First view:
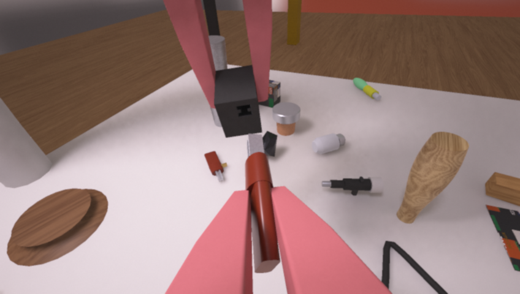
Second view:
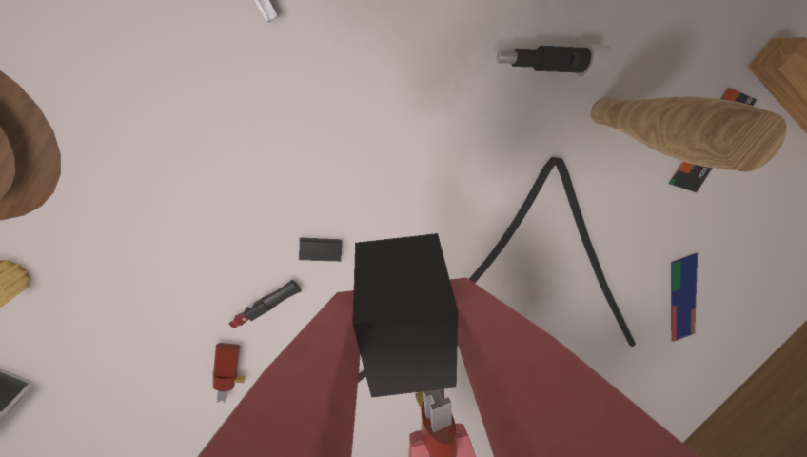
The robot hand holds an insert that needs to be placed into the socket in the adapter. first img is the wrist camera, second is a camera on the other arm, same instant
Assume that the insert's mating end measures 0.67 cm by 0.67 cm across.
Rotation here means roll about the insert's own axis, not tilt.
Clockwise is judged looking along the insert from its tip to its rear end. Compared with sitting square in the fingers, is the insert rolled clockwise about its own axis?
No
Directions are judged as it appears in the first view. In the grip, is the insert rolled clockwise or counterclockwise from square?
Clockwise
